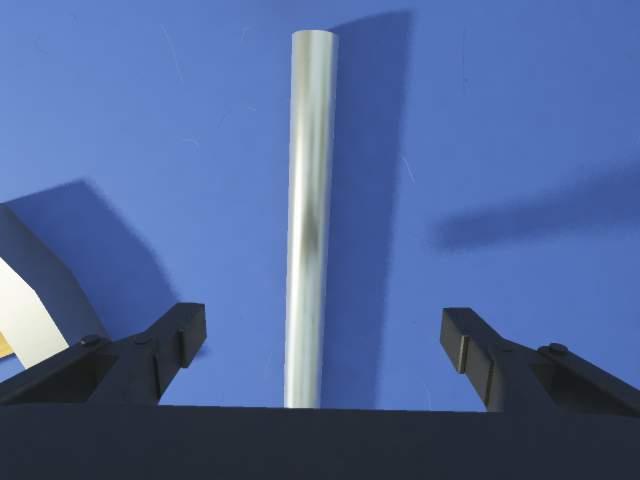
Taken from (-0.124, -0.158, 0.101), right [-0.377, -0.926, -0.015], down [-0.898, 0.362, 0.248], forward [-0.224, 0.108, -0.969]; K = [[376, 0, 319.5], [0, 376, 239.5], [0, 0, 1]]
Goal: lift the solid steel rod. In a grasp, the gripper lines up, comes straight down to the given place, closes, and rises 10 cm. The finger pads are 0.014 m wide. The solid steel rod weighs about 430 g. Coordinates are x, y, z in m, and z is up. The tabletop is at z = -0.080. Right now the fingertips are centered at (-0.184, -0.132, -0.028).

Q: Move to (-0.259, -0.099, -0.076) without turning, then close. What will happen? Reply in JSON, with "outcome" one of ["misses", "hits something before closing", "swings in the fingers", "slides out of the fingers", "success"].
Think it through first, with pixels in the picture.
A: Open fingertips: (238, 416) and (398, 419)
Their height above the table: 0.004 m
Way in: clear.
The fingers overlap it by 0.015 m from their tips.
Width at the pads: 0.018 m
Once gripped, the pads press on it head-on.
Weight: about 430 g
Center of mass: (307, 255), 0.093 m horizontally from the middle of where it's gripped
That's more twist than the pads can resist.
Answer: {"outcome": "swings in the fingers"}
